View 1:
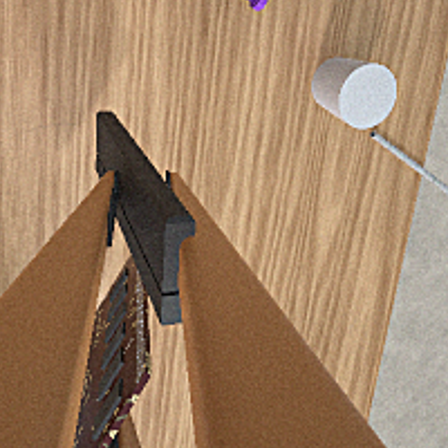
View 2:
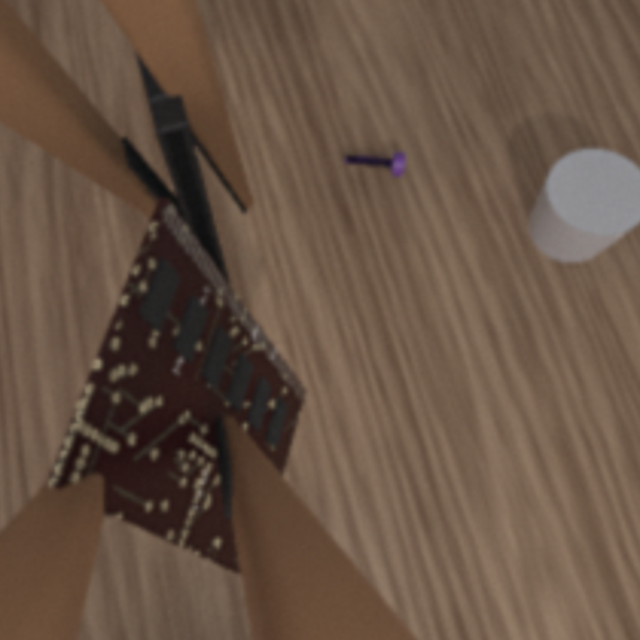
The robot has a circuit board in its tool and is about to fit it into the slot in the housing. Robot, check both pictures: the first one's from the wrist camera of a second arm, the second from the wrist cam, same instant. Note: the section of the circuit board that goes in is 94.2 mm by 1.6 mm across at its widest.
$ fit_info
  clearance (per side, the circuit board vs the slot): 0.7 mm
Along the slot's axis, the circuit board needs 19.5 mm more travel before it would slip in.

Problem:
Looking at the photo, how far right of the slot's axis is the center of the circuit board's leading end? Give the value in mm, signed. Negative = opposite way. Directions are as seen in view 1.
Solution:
5.7

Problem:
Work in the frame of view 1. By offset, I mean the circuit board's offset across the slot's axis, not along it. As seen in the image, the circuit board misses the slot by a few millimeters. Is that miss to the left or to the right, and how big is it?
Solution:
To the right, 5.7 mm

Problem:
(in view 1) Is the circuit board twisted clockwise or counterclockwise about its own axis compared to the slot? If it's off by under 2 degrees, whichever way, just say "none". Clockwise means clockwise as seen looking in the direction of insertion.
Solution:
counterclockwise

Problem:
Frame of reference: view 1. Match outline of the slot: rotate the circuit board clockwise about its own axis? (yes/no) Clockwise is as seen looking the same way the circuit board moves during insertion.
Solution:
yes

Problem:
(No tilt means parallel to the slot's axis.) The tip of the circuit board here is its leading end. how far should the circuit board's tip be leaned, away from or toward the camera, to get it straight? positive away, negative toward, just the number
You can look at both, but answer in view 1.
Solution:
-9°

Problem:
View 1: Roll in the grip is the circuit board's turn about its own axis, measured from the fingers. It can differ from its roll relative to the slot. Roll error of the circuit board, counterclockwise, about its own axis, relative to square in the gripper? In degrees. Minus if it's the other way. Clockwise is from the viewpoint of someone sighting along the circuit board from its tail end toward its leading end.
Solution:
27
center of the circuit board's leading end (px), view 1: [145, 284]
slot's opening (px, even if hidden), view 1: [129, 224]
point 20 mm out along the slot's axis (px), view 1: [127, 285]
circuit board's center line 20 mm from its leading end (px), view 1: [111, 340]
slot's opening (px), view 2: [209, 253]
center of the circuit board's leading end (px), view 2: [249, 315]
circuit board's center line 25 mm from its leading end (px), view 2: [217, 415]
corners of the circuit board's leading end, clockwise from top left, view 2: [165, 204], [172, 204], [304, 386], [299, 386]
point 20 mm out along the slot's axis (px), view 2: [228, 325]
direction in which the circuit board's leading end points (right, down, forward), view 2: [0.31, -0.88, 0.35]
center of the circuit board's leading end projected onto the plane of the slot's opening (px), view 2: [230, 245]
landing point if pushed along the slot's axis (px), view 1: [148, 225]
